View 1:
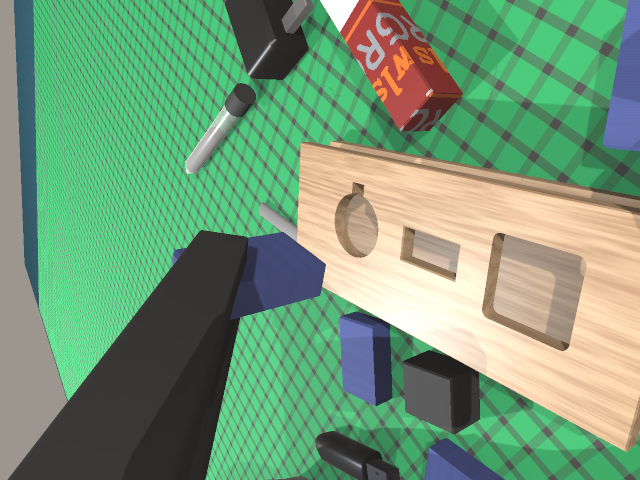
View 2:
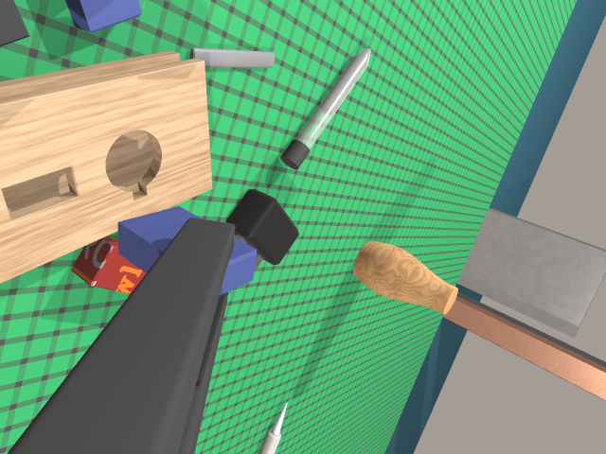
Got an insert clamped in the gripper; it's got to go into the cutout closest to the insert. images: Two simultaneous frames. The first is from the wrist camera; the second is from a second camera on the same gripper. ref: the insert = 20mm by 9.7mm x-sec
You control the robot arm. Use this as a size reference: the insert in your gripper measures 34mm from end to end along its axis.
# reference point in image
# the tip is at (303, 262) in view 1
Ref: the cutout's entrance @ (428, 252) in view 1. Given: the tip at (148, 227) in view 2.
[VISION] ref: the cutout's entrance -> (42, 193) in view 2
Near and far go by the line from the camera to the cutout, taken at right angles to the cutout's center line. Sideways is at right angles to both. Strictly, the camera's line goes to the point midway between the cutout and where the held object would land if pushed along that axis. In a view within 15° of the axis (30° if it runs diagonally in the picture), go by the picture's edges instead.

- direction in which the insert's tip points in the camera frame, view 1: [0.79, -0.14, 0.60]
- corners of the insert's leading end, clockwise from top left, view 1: (287, 235), (326, 264), (321, 290), (283, 259)
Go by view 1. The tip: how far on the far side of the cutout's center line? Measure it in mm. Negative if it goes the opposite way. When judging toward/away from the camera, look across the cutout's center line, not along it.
9.8
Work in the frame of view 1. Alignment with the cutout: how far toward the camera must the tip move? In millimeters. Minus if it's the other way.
9.8
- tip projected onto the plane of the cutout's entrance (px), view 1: (401, 241)
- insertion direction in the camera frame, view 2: [-0.77, -0.37, 0.52]
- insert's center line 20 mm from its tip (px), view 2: (193, 256)
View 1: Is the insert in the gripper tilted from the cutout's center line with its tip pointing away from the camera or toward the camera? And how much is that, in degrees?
0 deg
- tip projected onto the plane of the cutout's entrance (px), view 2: (76, 183)
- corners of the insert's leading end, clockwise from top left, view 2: (119, 222), (174, 208), (173, 231), (119, 248)
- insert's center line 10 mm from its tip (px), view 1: (273, 268)
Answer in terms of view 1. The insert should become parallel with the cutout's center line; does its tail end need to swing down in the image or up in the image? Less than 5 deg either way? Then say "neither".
neither
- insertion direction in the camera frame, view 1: [0.79, -0.14, 0.60]
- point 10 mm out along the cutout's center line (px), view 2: (58, 204)
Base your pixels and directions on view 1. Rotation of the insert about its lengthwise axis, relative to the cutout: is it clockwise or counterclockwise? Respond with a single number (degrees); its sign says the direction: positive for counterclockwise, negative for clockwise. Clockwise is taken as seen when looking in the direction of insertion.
-10
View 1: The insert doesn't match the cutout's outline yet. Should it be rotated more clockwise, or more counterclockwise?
It should be rotated more counterclockwise.
